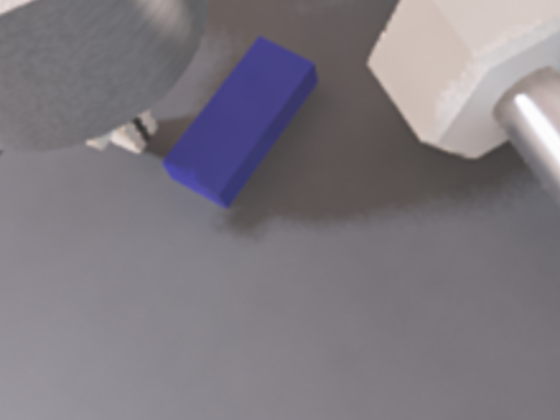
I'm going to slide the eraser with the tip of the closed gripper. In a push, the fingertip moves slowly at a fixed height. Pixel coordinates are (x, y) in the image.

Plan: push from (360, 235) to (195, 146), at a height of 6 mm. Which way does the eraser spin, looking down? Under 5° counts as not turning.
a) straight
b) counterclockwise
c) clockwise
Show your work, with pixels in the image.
In the image, it goes mostly left.
The center of mass is at (243, 120).
The push's line passes below the center of mass.
Pushing left, below the center of mass, turns it clockwise.
Answer: c
